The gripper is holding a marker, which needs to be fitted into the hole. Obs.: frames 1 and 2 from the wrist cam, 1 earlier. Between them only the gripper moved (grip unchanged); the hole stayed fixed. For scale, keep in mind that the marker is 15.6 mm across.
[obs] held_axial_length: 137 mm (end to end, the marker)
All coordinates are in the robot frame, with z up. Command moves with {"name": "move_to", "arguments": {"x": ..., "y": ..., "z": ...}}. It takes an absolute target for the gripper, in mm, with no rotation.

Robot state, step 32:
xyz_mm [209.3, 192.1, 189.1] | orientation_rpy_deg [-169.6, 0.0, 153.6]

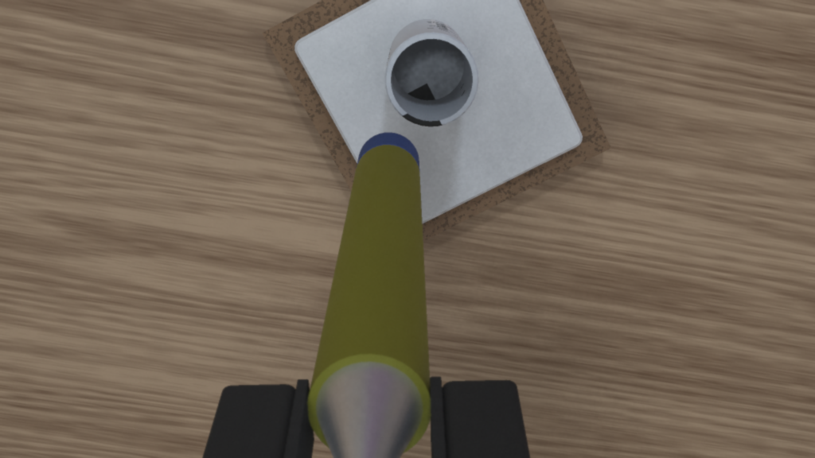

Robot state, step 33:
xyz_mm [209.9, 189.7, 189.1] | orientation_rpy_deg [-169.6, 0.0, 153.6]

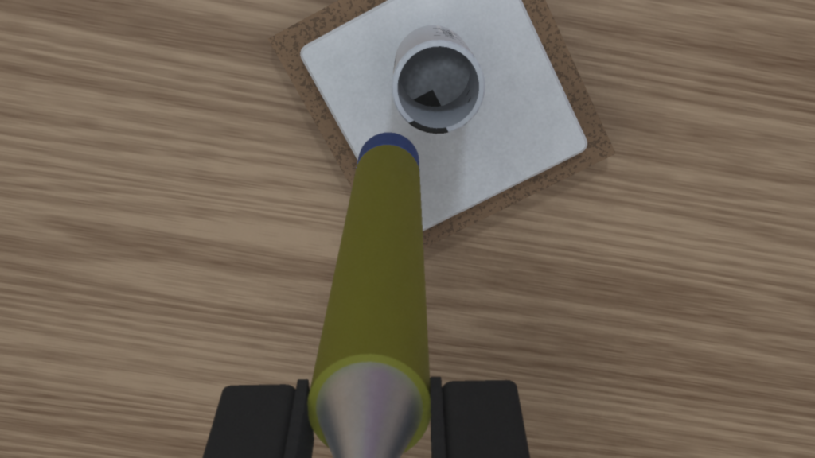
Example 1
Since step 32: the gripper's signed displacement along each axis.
[0.6, -2.4, 0.0]
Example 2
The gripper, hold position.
{"name": "move_to", "arguments": {"x": 209.9, "y": 189.7, "z": 189.1}}
